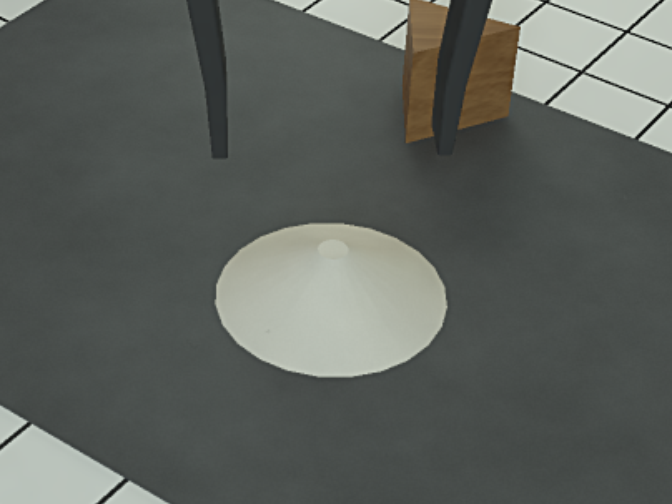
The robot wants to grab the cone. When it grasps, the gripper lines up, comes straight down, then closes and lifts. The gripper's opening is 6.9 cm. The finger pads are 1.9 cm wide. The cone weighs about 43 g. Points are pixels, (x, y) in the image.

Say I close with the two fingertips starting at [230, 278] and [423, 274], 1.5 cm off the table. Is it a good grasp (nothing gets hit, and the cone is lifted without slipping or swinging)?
No
